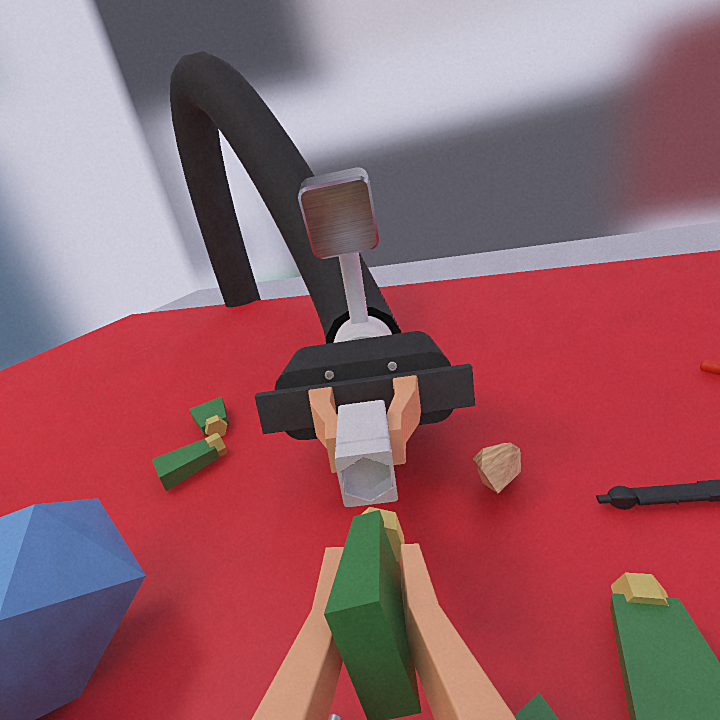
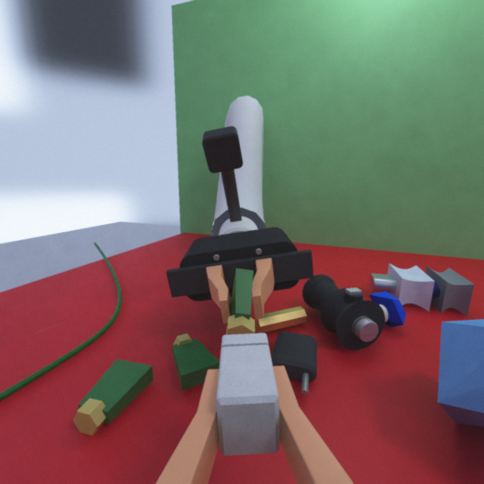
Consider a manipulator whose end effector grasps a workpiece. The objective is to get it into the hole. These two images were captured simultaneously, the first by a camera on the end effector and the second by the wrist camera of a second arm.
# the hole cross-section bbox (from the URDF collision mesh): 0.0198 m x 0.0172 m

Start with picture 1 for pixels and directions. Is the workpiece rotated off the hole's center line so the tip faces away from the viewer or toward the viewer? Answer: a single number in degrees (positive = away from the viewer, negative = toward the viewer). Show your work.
If it were straight, the workpiece would be seen about 47° from end-on
It's seen about 35° from end-on
Its rear end leans 47 - 35 = 12° toward the viewer, so its tip points away from the viewer
Final answer: 12
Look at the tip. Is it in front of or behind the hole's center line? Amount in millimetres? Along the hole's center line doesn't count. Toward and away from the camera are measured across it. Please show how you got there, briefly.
Picture 1: tip at [377, 528], hole at [367, 480]
Picture 2: tip at [240, 336], hole at [245, 356]
Let g be the gap along the axis, d the offset away from picture 1's camera, and s the offset to the right in picture 1
s ≈ 2.5 mm
In picture 1 it looks 14.9 mm out along the axis: 0.65 g + 0.76 d - 0.01 s = 14.9
In picture 2 it looks 9.9 mm out along the axis: 0.59 g - 0.81 d - 0.07 s = 9.9
Solving: g = 20.3 mm, d = 2.3 mm
Final answer: Behind, 2.3 mm
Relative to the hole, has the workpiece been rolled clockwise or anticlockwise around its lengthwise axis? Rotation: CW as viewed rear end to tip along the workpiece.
Anticlockwise
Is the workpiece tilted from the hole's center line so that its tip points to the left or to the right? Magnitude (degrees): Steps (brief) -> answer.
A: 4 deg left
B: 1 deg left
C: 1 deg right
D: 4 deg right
Tip at [377, 528]
30 mm back along its center line: [375, 604]
If it were straight, that would be at [384, 623]
The difference has a component of 7.6 px to the left
At about 4.05 px/mm, that's 7.6 / 4.05 = 1.9 mm
Its rear end leans asin(1.9 / 30) = 4° that way, so its tip points to the right
Final answer: D
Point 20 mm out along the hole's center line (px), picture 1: [369, 522]
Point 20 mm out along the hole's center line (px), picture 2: [244, 332]
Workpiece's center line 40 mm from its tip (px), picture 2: [241, 292]
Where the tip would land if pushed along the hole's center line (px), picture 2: [240, 361]
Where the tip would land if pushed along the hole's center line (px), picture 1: [374, 484]
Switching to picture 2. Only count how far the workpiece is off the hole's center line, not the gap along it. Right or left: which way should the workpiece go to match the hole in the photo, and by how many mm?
Right, 2.3 mm
